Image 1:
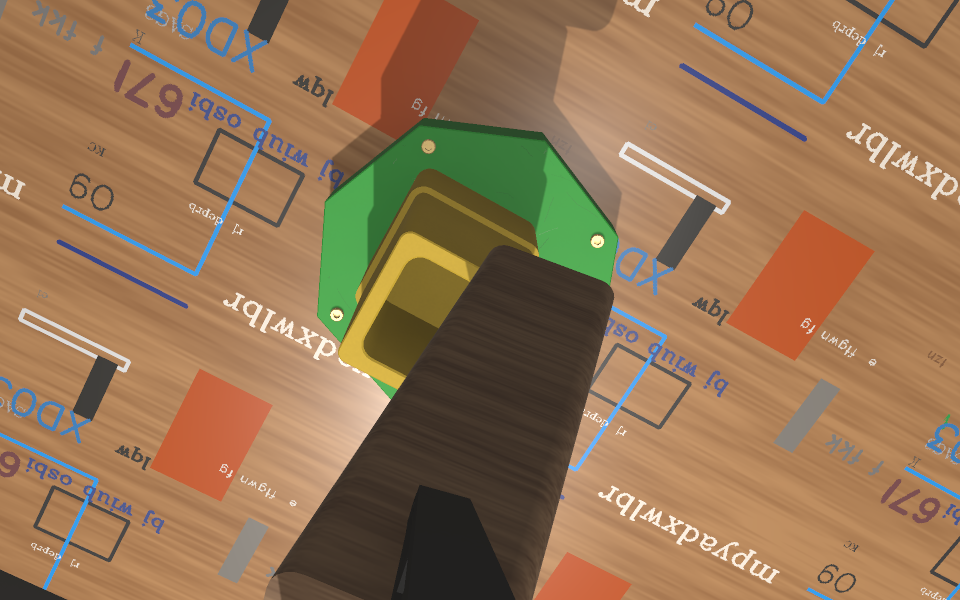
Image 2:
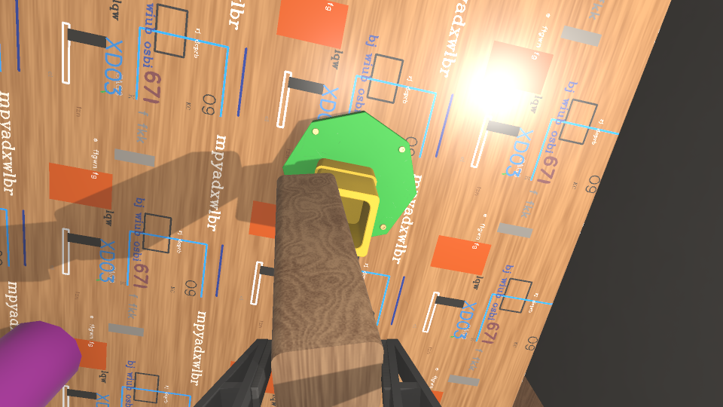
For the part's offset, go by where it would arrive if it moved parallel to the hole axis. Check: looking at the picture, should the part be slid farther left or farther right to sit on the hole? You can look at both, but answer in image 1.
Farther left
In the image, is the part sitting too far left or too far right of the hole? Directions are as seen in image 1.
Right
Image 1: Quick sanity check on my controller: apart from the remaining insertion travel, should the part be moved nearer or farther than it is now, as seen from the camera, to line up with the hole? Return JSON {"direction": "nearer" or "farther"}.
{"direction": "farther"}
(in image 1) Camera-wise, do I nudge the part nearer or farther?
farther
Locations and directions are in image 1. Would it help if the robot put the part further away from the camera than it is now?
Yes
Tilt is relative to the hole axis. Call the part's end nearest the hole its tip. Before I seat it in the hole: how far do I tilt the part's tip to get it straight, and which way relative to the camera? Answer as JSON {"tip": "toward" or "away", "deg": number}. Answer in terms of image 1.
{"tip": "away", "deg": 4.5}
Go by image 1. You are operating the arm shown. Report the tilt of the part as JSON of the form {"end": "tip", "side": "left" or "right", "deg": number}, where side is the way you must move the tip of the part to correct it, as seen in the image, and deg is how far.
{"end": "tip", "side": "left", "deg": 12.5}
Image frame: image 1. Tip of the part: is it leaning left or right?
Right.
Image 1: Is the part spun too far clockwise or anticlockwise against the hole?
anticlockwise
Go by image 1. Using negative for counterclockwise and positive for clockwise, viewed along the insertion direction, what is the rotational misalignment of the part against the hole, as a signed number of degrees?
-12.0°
